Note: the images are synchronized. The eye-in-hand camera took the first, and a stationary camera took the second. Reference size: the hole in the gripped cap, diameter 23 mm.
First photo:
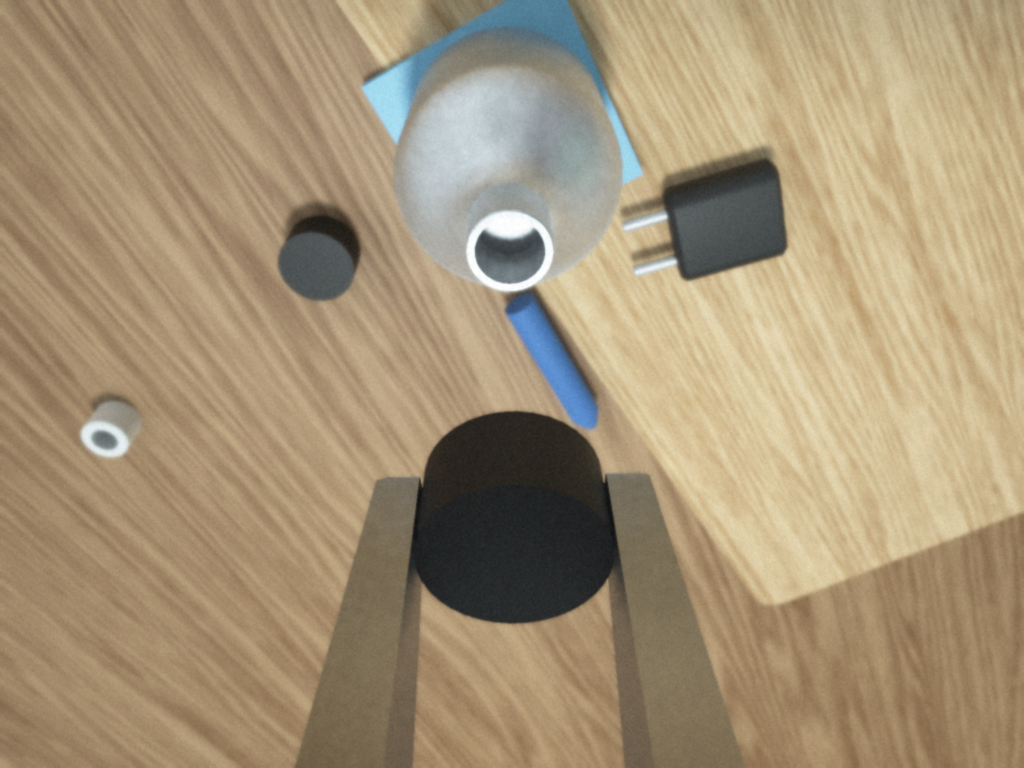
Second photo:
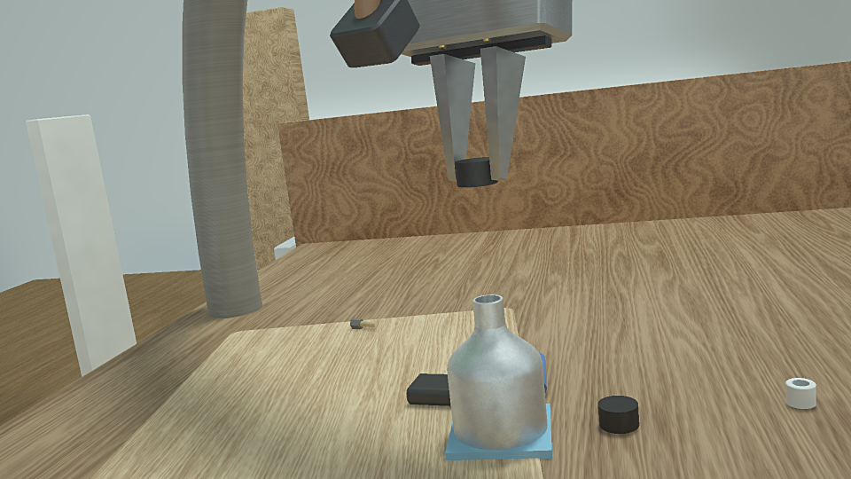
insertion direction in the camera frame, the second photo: [0.11, 0.97, 0.20]
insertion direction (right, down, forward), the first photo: [-0.01, -0.57, 0.82]
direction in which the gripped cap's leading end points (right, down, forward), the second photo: [0.11, 0.97, 0.20]
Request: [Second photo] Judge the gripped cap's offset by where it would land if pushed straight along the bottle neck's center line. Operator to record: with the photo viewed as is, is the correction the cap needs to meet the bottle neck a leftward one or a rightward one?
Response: Leftward
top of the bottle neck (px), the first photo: [509, 252]
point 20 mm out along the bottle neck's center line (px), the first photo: [510, 291]
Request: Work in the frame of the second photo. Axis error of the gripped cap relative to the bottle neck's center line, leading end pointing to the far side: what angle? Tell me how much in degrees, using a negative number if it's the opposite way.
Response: 0
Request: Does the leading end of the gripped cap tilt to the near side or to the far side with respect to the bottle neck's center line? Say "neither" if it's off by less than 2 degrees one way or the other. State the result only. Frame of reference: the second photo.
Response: neither
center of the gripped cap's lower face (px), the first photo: [513, 480]
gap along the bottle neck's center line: 80.4 mm
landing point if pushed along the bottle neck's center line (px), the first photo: [508, 256]
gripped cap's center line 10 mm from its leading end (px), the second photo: [476, 169]
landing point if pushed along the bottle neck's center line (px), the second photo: [488, 298]
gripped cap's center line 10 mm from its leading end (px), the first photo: [513, 527]
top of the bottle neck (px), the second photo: [487, 299]
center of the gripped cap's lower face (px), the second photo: [477, 184]
